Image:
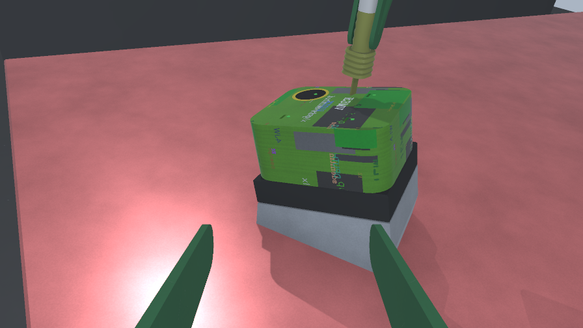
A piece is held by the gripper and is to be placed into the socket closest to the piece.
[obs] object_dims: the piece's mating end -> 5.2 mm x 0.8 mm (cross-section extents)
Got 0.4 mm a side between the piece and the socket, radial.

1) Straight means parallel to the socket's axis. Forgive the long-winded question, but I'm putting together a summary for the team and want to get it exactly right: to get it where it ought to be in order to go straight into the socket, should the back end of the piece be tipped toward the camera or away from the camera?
Away
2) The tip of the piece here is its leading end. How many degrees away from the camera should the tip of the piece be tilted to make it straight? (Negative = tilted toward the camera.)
-5°
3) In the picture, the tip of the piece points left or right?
left
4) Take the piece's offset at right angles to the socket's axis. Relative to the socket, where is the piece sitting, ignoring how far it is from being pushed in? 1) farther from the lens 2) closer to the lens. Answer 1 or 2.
2
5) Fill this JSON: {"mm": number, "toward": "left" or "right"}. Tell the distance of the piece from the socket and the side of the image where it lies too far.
{"mm": 9.0, "toward": "left"}
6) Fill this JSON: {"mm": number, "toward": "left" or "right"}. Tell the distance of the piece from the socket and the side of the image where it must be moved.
{"mm": 9.0, "toward": "right"}
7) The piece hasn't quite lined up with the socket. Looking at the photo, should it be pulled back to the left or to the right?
It should be pulled back to the right.
